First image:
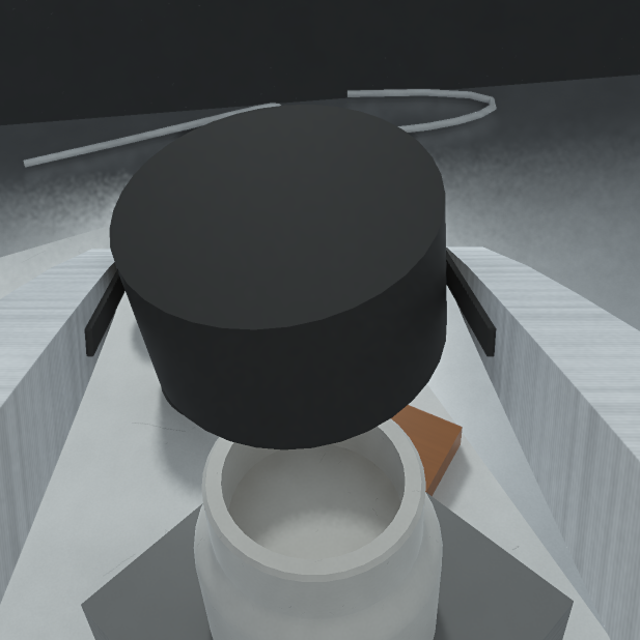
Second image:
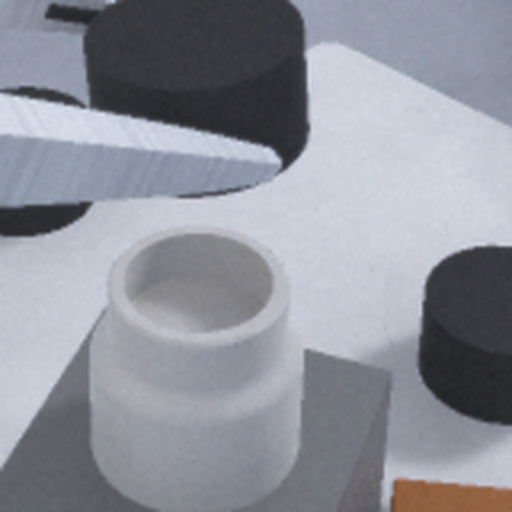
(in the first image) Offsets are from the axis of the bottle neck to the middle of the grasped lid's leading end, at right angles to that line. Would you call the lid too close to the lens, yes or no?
No
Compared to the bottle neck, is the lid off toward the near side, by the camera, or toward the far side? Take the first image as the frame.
Toward the far side, 0.7 mm.
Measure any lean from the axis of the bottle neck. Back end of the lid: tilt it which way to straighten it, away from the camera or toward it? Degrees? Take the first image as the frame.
Away from the camera, 3°
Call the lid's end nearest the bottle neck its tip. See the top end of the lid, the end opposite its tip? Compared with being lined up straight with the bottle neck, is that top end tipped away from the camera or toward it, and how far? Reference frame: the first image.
Toward the camera, 3 degrees.
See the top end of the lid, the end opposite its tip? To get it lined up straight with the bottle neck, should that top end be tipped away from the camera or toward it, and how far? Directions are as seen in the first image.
Away from the camera, 3 degrees.
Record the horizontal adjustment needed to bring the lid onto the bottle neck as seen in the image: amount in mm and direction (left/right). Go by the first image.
1.0 mm right
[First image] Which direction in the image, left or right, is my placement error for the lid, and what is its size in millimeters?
Left, 1.0 mm
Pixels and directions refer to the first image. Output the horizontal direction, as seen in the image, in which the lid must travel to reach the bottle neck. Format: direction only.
right
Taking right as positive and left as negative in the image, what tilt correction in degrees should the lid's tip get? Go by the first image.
-4°
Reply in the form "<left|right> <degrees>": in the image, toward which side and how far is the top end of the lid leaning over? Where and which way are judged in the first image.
left 4
